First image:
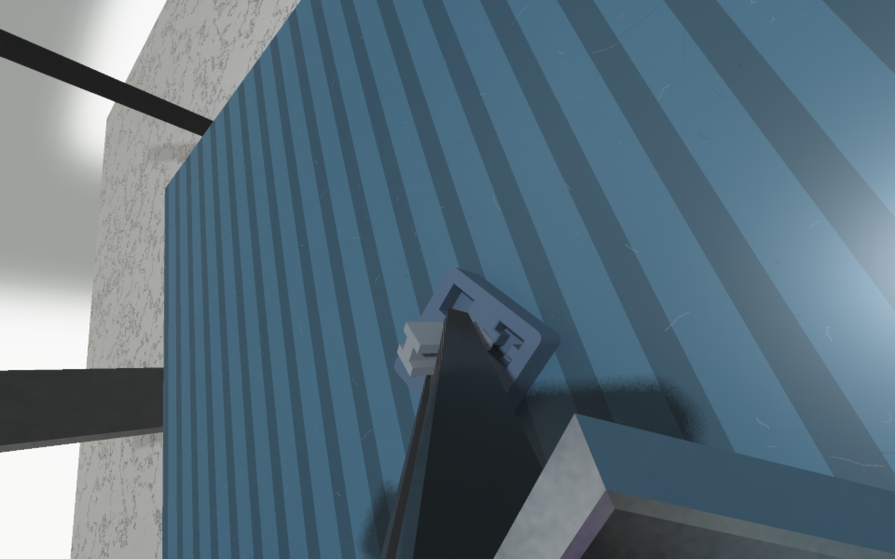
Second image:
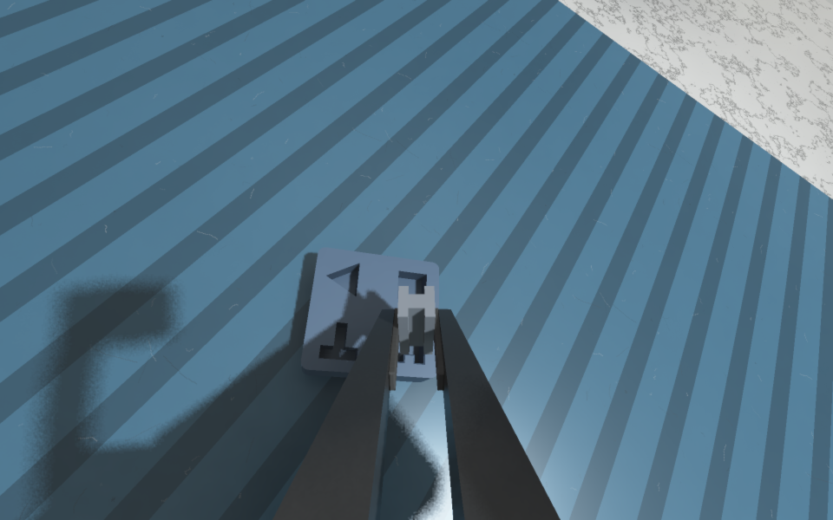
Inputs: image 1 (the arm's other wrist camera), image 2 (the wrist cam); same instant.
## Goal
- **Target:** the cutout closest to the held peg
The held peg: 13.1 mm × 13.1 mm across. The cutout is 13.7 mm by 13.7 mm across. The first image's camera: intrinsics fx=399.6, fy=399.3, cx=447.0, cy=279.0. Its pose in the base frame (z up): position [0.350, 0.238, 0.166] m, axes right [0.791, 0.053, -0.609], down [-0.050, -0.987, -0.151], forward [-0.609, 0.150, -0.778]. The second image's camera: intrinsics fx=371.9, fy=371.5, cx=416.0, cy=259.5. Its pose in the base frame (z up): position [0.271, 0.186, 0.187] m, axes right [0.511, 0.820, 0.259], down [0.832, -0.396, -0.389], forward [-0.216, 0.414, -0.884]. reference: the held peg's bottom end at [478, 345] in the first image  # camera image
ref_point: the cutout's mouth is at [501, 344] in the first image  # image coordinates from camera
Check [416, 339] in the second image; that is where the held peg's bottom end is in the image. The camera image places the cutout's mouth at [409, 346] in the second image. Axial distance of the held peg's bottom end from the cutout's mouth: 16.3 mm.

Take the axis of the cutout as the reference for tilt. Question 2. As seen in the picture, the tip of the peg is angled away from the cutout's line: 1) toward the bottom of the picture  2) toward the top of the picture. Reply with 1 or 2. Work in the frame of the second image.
1
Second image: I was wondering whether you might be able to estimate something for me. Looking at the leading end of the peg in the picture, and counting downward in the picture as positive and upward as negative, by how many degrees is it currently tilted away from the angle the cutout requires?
+15°
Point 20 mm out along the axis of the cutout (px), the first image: [475, 343]
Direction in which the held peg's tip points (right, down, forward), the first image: [0.85, 0.05, 0.52]
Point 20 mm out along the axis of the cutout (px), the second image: [421, 338]
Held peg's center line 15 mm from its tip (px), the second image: [416, 321]
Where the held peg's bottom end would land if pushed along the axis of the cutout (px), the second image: [407, 346]
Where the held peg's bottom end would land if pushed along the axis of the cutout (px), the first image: [500, 346]
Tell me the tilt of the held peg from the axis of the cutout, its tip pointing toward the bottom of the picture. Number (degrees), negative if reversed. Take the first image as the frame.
-4
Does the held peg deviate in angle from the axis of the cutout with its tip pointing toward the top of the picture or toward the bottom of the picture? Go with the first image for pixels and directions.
Up
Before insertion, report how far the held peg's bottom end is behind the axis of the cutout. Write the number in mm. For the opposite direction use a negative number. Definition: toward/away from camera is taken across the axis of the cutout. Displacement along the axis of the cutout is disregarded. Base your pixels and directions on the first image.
0.7
